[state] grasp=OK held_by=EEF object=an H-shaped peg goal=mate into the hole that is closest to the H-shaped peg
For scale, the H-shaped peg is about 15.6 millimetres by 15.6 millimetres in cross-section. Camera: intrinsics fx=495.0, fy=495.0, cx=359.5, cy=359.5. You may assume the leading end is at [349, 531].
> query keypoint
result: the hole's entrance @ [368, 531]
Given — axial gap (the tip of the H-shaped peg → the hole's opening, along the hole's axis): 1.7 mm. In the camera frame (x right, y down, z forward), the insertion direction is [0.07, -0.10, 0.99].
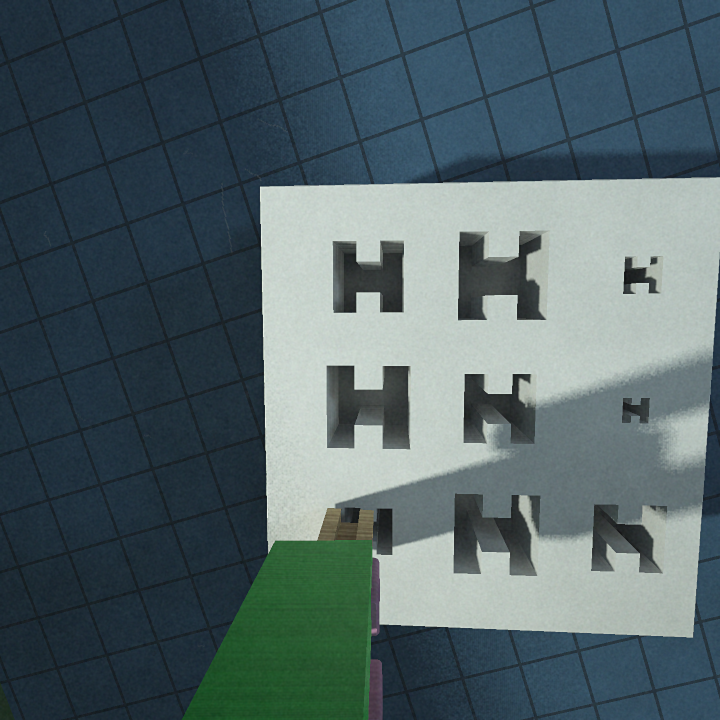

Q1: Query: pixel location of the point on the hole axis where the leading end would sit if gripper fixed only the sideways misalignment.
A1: [368, 533]
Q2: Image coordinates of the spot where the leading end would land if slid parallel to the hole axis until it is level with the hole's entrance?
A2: [350, 528]
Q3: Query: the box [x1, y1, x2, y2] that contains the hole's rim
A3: [344, 507, 392, 554]
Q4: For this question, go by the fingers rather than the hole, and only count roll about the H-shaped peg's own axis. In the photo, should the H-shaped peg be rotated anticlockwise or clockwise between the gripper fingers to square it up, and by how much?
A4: It should be rotated 4° anticlockwise between the fingers.
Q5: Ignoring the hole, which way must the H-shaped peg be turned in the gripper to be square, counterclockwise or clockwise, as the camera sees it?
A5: It must be turned counterclockwise in the gripper.
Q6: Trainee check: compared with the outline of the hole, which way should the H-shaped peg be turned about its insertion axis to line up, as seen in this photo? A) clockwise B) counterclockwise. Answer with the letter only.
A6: B
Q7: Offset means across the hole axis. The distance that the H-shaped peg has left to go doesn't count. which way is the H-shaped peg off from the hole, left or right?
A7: left
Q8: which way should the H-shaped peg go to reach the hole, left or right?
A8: right
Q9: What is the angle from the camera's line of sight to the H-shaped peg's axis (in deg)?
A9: 22°
